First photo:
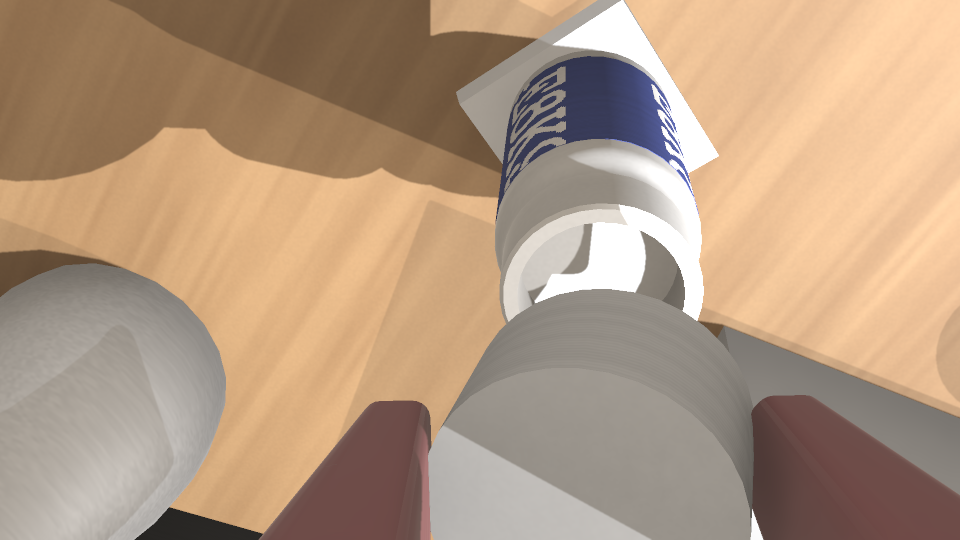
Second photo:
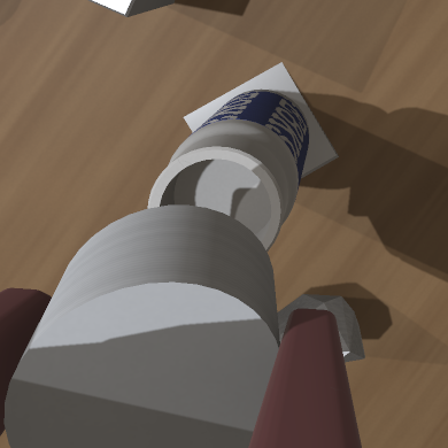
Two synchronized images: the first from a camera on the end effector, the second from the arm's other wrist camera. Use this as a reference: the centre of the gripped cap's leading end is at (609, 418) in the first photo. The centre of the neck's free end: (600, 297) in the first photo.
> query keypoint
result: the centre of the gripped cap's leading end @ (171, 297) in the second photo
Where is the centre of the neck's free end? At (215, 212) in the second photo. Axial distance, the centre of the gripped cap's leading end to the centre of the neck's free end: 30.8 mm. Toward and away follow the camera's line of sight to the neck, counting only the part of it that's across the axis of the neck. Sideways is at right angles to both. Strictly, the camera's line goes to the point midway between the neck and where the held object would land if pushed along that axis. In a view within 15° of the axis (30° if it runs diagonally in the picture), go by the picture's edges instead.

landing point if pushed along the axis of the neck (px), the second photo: (215, 220)
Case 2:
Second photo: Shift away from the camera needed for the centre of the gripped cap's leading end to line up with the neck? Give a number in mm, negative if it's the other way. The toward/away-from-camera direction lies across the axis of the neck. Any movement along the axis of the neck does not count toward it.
-1.5
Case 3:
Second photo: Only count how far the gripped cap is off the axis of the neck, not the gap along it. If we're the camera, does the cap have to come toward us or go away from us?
toward us
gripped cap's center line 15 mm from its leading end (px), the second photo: (158, 368)
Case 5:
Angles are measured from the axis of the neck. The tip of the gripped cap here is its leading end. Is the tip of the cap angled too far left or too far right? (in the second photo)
Too far left
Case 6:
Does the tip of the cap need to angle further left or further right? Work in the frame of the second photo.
Further right
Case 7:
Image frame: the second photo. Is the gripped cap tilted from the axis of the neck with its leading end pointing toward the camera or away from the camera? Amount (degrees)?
toward, 1°
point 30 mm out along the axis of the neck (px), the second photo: (173, 284)
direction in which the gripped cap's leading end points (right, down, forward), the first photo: [0.25, -0.37, 0.89]
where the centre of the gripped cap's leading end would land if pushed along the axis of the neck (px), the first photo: (600, 286)
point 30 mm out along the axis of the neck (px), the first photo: (609, 425)
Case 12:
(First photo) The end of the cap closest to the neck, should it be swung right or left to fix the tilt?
It should be swung left.
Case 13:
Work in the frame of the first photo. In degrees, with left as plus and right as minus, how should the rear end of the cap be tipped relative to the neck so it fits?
-10°
